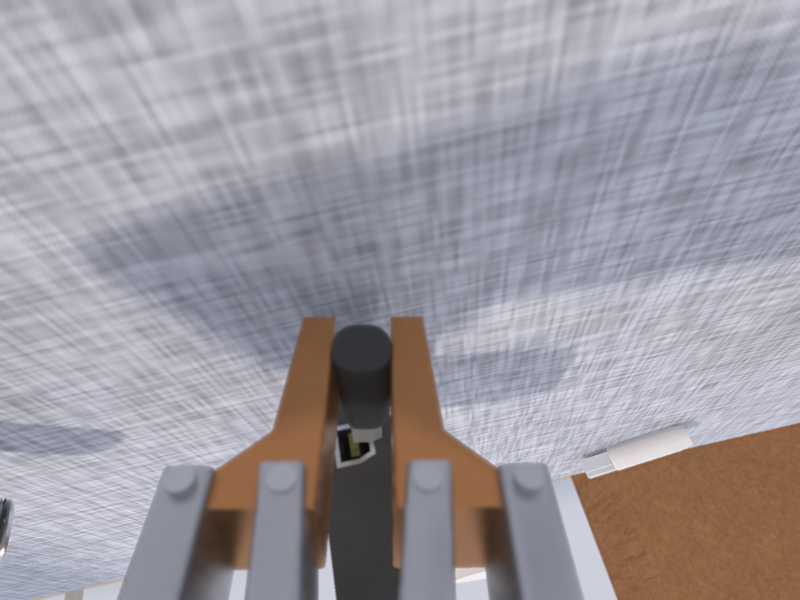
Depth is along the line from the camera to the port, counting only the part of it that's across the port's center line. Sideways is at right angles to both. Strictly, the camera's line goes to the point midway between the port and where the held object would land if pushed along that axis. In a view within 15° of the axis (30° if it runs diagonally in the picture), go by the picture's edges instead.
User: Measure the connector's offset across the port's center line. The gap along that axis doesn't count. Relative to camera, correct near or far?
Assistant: Near
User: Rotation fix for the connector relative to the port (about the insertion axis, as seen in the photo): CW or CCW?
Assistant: CCW
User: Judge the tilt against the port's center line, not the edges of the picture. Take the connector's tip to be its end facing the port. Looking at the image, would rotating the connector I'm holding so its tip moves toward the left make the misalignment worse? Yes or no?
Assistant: Yes
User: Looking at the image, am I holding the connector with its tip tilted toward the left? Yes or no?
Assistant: Yes
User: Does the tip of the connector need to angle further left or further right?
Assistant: Further right
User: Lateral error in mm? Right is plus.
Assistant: 4.9 mm
